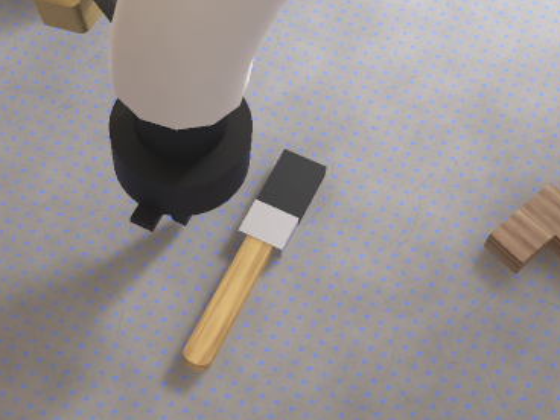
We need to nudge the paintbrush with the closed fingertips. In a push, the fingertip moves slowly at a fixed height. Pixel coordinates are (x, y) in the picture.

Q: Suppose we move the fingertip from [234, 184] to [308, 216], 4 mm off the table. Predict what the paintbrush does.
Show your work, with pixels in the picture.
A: In the picture, it goes mostly right.
The center of mass is at [257, 247].
The push's line passes above the center of mass.
Pushing right, above the center of mass, turns it clockwise.
Answer: It slides, and turns clockwise by about 25° (seen from above).
